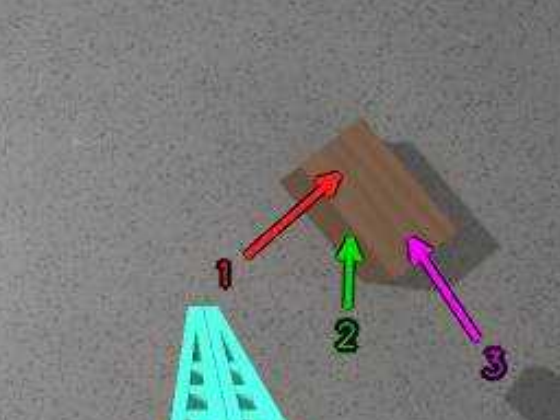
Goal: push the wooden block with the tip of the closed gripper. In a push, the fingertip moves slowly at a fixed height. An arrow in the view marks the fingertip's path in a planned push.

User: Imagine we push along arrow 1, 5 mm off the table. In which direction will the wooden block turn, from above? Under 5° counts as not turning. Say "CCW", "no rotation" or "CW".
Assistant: CW
